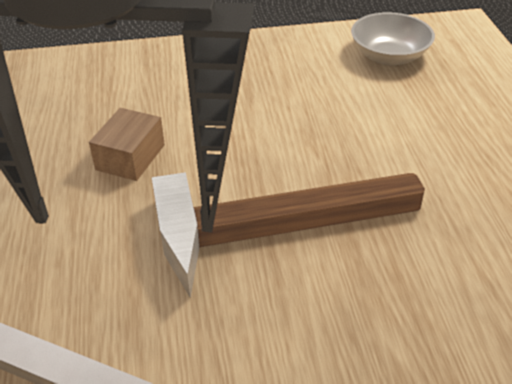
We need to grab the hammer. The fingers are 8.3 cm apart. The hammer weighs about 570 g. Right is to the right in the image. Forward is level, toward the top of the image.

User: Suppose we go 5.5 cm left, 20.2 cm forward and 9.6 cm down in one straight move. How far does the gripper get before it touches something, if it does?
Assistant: All the way
